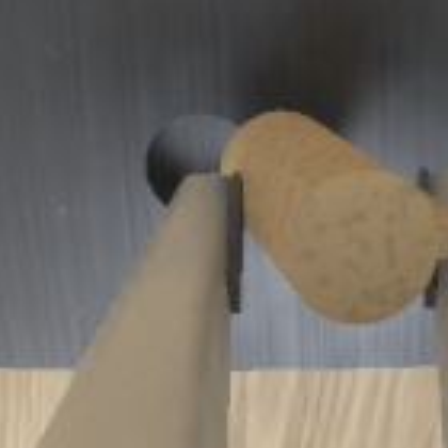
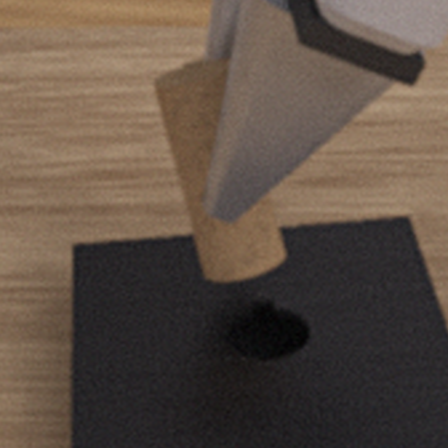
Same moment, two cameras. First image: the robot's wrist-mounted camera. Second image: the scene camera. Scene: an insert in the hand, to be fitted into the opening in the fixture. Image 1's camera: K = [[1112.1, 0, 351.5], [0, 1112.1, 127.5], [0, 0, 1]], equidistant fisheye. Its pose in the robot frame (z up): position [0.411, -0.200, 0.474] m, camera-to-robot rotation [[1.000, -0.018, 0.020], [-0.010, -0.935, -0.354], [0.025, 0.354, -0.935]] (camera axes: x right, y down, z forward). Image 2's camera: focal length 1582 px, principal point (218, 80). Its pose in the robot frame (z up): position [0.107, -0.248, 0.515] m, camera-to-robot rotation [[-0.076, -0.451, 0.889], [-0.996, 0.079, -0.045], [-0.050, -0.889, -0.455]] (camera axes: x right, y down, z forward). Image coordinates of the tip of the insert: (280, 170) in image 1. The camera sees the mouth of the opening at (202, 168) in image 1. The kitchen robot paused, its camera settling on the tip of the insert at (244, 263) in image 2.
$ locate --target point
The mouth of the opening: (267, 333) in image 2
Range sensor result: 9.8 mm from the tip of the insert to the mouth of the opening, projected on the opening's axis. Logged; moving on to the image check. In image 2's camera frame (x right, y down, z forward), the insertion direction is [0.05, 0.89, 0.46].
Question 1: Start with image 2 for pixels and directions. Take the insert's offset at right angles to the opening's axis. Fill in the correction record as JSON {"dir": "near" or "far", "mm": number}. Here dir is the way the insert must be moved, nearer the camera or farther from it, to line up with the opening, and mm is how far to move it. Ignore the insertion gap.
{"dir": "near", "mm": 13.1}

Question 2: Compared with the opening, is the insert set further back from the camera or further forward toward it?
Further back

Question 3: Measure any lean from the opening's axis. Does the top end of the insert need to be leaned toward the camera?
Yes

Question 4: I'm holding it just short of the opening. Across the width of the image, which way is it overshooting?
To the left.

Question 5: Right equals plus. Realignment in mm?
4.3 mm

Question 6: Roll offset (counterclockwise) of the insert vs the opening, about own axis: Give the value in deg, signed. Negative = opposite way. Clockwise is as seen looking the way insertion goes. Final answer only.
0.0

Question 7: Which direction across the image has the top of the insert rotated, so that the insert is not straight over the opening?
Left

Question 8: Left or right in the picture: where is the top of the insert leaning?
Left

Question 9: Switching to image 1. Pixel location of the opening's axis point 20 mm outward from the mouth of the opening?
(188, 220)

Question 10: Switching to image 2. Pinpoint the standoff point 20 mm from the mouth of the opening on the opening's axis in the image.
(264, 256)

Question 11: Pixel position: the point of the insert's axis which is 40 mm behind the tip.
(200, 95)

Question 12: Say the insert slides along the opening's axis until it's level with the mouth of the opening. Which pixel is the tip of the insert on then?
(246, 299)

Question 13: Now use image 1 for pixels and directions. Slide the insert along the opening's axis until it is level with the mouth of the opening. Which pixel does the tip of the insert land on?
(282, 147)
